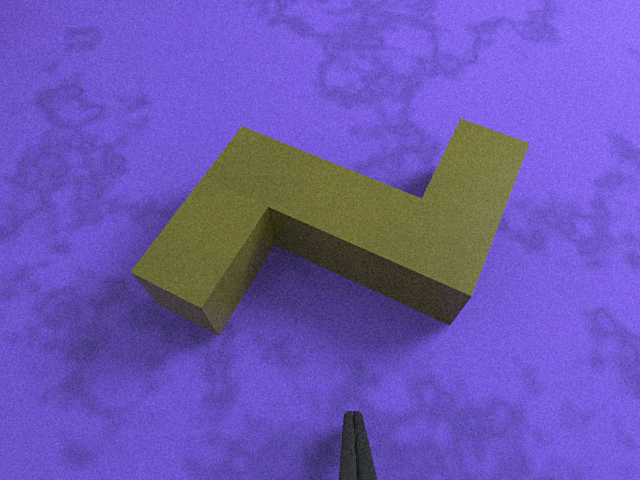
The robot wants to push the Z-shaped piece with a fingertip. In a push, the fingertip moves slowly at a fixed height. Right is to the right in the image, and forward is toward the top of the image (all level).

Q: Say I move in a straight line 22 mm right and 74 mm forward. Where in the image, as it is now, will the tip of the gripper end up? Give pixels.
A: (403, 213)

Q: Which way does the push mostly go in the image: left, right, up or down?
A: up

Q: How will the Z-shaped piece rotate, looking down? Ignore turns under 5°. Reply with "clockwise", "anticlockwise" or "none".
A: anticlockwise

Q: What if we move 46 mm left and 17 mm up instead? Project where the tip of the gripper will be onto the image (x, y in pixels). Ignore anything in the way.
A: (190, 407)

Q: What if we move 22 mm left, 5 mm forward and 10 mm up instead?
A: (279, 393)

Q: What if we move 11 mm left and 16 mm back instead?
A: (316, 473)

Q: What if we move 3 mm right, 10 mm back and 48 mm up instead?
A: (380, 433)
